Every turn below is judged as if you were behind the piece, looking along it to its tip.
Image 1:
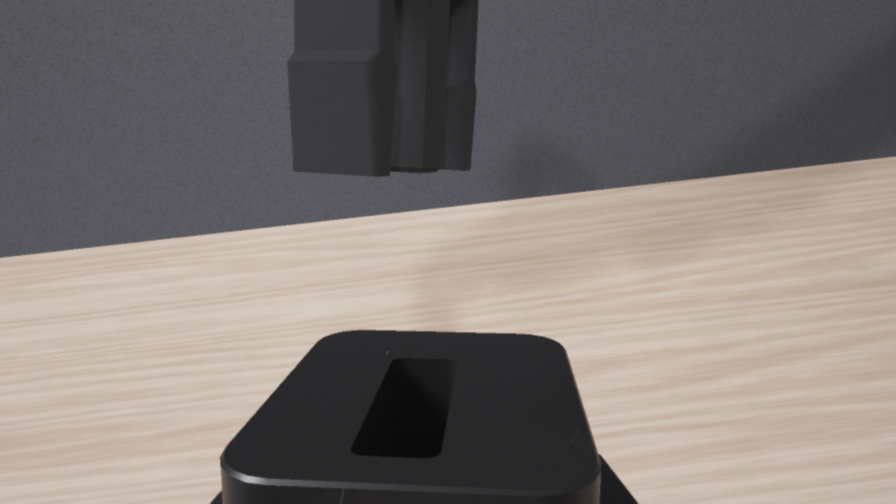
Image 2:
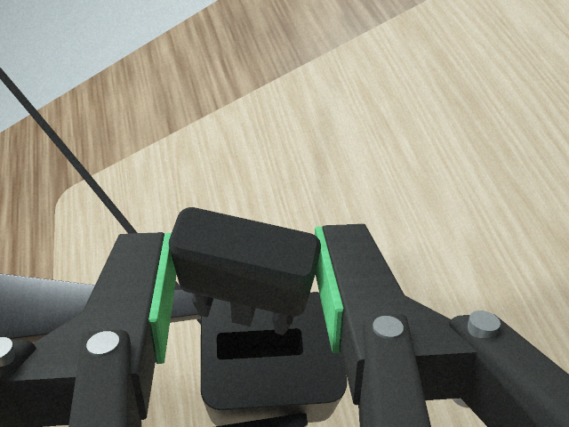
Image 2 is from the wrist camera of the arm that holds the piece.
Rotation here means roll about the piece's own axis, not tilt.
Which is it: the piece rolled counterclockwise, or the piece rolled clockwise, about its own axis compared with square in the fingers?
clockwise

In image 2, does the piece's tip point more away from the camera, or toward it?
away

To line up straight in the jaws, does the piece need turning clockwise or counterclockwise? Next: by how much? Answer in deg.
counterclockwise, 16°
